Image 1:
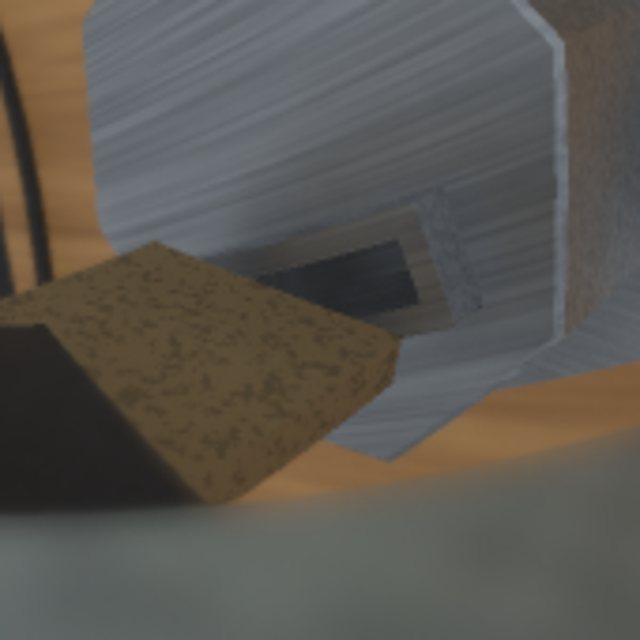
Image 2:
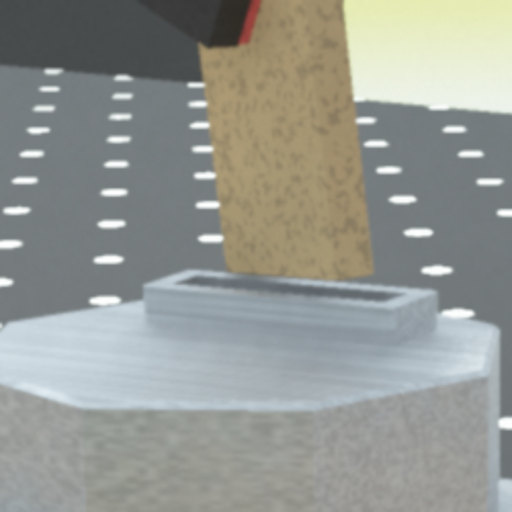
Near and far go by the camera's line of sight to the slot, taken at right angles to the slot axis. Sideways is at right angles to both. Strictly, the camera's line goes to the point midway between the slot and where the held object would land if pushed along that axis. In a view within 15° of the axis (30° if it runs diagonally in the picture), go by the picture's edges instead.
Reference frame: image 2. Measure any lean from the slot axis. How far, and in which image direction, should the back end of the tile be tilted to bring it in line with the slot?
6° to the right

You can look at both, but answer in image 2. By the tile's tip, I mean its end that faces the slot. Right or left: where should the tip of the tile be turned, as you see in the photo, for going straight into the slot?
left

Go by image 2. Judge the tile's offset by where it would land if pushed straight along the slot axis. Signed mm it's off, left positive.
-1.4 mm

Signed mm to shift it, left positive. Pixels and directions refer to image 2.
1.4 mm

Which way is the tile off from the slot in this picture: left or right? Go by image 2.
right

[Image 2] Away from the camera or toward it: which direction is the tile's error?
Toward the camera.

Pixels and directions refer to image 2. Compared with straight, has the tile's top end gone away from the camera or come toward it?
Away

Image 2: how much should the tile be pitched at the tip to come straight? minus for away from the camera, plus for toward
-5°

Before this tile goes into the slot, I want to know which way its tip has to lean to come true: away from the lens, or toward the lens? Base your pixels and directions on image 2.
Away from the lens
